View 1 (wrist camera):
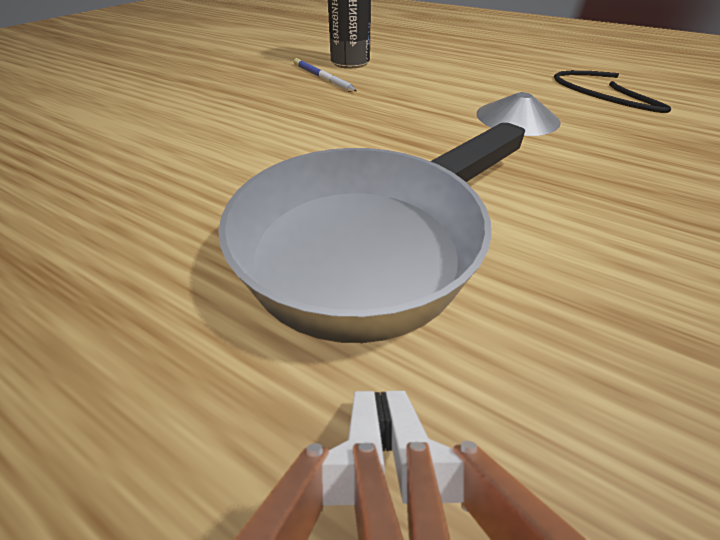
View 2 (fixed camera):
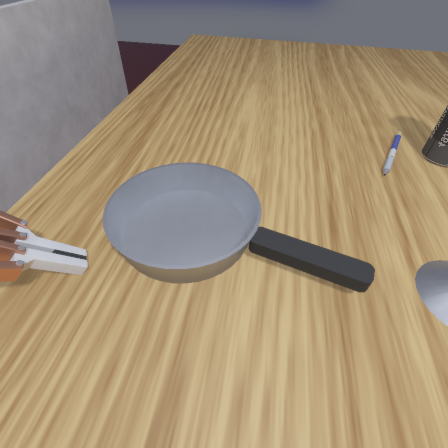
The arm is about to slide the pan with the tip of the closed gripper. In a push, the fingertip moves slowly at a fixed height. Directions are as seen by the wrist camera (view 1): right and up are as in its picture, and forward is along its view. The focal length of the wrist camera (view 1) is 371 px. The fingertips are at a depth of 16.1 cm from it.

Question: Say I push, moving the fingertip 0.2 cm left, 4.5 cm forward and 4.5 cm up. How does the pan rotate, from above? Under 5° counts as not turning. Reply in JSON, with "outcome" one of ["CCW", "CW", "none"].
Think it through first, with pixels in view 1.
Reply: The push goes from (380, 404) to (371, 294).
In view 1, it goes mostly up.
The center of mass is at (365, 236). Projected to the push's height, it's at (364, 243).
The push's line passes through the center of mass.
Pushing up, through the center of mass, slides it with almost no turn.
Answer: {"outcome": "none"}
